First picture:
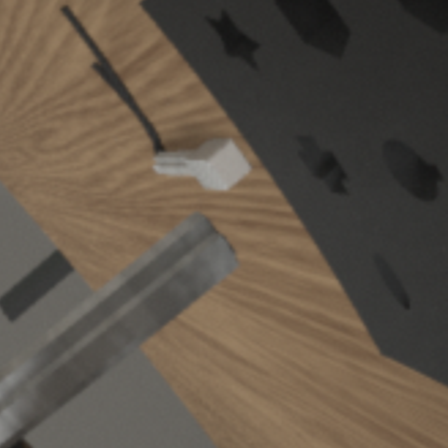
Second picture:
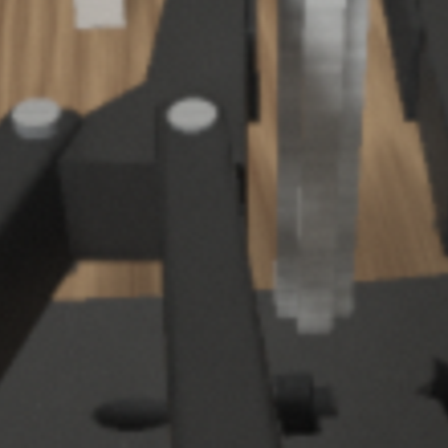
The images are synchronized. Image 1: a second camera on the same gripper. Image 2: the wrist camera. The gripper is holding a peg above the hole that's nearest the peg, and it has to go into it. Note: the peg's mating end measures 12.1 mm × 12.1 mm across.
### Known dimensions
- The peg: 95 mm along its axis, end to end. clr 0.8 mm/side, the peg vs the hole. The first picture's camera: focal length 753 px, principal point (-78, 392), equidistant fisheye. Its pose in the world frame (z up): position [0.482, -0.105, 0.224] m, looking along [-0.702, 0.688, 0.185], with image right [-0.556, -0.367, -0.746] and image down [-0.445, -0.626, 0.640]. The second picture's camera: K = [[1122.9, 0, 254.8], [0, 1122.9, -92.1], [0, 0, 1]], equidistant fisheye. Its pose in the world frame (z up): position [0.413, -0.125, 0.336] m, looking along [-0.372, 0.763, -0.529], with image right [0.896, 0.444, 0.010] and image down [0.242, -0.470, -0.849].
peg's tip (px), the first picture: (219, 236)
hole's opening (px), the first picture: (322, 165)
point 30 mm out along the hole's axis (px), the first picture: (212, 262)
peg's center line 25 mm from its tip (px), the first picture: (118, 318)
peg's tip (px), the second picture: (312, 307)
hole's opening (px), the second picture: (297, 404)
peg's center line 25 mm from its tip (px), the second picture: (316, 193)
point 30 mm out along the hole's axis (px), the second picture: (304, 304)
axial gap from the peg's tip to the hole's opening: 25.3 mm
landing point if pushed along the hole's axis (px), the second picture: (306, 391)
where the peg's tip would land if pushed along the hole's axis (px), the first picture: (310, 156)

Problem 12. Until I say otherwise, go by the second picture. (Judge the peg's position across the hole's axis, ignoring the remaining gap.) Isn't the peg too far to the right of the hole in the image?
Yes

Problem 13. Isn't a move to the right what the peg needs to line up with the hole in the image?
No

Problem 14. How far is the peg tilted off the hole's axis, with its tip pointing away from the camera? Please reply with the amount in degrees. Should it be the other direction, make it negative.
-6

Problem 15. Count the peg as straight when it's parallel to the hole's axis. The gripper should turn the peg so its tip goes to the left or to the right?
So the tip goes to the left.

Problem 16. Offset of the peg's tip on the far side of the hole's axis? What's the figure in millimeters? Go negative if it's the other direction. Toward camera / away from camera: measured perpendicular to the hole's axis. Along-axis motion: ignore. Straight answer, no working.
3.0

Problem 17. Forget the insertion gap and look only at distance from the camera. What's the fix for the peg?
Move it toward the camera.

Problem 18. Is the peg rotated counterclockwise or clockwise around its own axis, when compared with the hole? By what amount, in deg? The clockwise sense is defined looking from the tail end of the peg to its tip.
6 degrees clockwise

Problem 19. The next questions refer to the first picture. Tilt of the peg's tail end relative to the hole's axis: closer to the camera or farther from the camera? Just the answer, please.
farther

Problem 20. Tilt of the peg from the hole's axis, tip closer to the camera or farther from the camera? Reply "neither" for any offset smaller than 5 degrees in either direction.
closer
